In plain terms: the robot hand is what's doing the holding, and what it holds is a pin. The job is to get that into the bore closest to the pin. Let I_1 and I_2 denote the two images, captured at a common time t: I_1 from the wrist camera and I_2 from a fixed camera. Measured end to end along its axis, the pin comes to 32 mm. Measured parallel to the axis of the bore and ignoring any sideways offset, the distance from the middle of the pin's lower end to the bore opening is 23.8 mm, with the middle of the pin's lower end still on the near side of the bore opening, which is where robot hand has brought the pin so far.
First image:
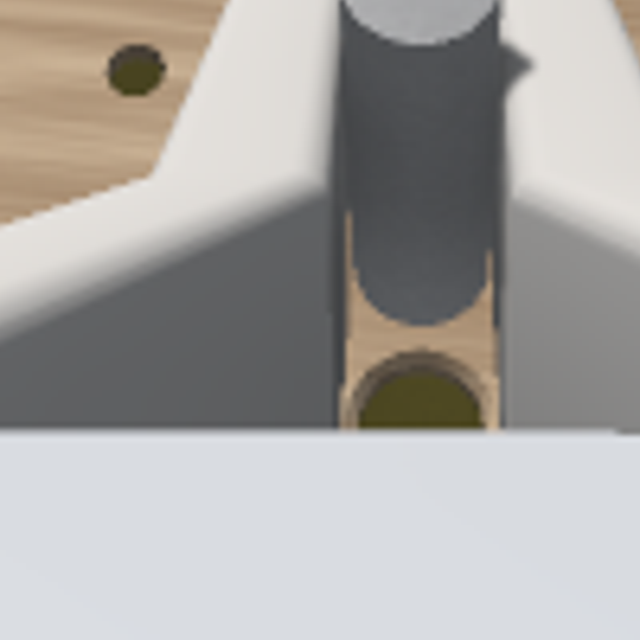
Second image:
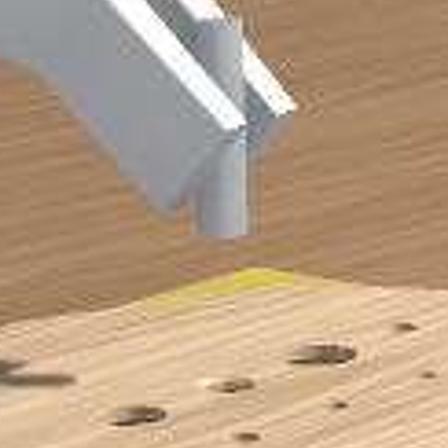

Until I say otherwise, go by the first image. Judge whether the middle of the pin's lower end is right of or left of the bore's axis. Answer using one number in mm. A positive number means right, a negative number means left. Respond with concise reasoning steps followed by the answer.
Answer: Leading end at [421, 261], bore at [421, 422]
Gap along the axis ≈ 23.8 mm
Pushed straight in, it lands at [422, 420]
Its miss has a component of 1.1 px right
Scale that way ≈ 16.11 px/mm
Offset = 1.1 / 16.11 = 0.1 mm
Answer: 0.1

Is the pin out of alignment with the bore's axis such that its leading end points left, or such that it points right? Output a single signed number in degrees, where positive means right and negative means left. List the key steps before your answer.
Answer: Leading end at [421, 261]
20 mm back along its center line: [420, 92]
If it were straight, that would be at [421, 92]
The difference has a component of 0.9 px left
At about 20.25 px/mm, that's 0.9 / 20.25 = 0.0 mm
Its back end leans asin(0.0 / 20) = 0° that way
Answer: 0

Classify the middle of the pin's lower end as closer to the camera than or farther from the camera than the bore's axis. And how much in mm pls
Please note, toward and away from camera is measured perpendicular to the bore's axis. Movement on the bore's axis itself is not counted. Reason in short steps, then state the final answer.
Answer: The first image: leading end at [421, 261], bore at [421, 422]
The second image: leading end at [222, 232], bore at [225, 384]
Let g be the gap along the axis, d the offset away from the first image's camera, and s the offset to the right in the first image
s ≈ 0.1 mm
In the first image it looks 8.6 mm out along the axis: 0.35 g + 0.93 d = 8.6
In the second image it looks 23.0 mm out along the axis: 0.97 g - 0.14 d - 0.21 s = 23.0
Solving: g = 23.8 mm, d = 0.3 mm
Answer: 0.3 mm farther
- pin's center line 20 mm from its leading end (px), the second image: [219, 100]
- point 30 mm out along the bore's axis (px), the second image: [220, 192]
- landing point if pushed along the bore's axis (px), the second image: [226, 384]
